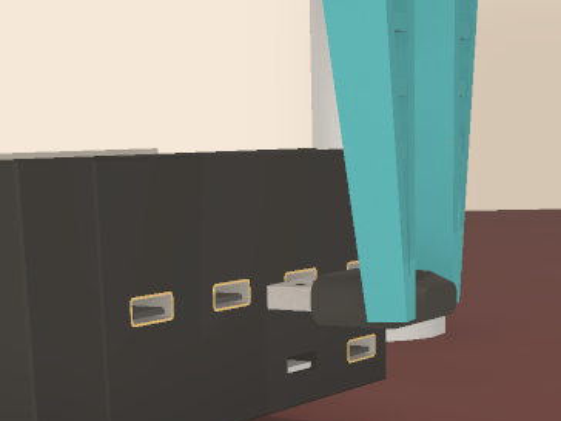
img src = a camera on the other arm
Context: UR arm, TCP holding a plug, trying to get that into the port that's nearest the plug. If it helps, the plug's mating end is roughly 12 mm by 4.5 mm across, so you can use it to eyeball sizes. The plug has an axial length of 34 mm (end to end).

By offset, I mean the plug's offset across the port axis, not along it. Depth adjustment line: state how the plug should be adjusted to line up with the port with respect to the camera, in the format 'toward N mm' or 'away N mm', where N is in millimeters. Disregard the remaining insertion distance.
toward 2.8 mm

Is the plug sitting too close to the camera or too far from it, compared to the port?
Too far

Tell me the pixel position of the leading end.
(284, 293)

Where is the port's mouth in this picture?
(152, 309)

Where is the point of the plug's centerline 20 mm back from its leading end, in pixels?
(373, 297)

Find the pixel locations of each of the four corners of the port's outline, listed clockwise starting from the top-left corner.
(131, 300), (170, 294), (172, 317), (132, 324)

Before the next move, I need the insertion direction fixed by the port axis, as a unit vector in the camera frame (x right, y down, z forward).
[-0.78, -0.14, 0.61]

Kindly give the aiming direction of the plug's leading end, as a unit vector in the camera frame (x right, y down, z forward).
[-0.78, -0.14, 0.61]

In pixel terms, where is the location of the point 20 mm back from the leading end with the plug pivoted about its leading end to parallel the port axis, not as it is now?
(373, 297)

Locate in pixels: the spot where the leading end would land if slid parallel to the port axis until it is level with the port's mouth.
(162, 287)

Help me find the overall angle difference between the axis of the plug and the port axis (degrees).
0
